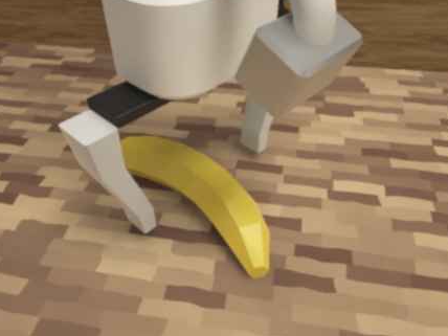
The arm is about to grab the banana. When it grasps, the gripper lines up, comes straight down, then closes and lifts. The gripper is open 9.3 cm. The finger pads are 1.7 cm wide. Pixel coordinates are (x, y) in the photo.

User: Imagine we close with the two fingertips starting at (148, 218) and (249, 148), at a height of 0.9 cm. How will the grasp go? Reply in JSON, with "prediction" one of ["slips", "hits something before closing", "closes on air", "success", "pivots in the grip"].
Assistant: {"prediction": "success"}
